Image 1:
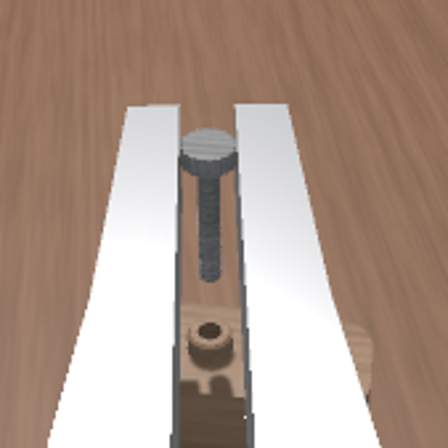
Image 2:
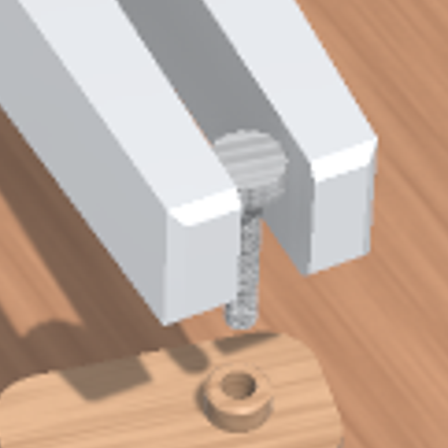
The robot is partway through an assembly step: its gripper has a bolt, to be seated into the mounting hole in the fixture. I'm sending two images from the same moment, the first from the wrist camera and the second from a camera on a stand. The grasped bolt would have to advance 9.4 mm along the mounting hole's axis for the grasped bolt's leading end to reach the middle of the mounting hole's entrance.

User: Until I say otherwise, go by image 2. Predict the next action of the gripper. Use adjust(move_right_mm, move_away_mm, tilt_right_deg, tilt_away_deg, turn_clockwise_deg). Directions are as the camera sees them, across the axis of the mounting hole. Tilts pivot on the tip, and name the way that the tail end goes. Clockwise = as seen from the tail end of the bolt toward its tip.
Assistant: adjust(0.1, 0.1, 0, 0, 0)
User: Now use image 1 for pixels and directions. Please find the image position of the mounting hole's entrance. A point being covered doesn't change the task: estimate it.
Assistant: (209, 331)
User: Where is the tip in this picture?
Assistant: (210, 276)
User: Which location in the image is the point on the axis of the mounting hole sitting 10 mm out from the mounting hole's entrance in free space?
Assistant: (208, 273)
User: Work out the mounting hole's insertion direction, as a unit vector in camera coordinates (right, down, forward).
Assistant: [0.02, 0.89, 0.45]
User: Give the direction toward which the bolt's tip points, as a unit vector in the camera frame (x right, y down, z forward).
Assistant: [0.02, 0.89, 0.46]
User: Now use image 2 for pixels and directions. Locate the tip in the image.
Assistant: (240, 318)
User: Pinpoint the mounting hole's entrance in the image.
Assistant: (238, 385)
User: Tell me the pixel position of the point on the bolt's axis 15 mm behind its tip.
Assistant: (245, 205)
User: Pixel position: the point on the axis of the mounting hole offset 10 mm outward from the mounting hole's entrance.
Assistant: (241, 313)
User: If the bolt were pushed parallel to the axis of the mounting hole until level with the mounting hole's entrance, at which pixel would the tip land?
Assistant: (237, 386)
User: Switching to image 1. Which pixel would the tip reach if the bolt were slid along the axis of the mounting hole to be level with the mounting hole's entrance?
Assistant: (211, 330)
